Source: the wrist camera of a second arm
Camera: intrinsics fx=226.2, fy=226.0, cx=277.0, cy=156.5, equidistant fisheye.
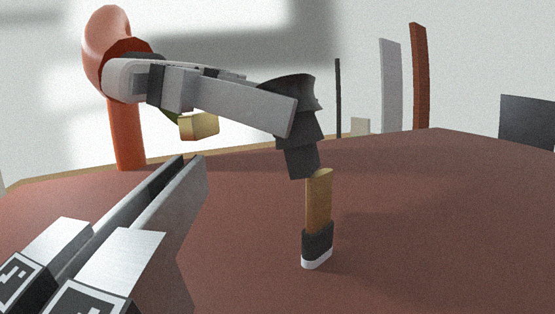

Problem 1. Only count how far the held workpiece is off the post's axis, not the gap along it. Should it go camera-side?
No.
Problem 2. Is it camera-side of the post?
Yes.
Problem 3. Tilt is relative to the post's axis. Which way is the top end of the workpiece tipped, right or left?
It's tipped left.
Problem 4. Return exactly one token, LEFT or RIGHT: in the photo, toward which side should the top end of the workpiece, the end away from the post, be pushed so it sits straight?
RIGHT
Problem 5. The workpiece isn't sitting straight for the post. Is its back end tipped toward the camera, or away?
Away
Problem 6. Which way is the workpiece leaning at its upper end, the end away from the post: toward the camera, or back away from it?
Back away from it
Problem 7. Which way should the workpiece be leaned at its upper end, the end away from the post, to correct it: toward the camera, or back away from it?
Toward the camera
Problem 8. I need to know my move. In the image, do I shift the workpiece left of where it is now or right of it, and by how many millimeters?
Right of it, 8 mm
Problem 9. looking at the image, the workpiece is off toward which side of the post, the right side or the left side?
the left side
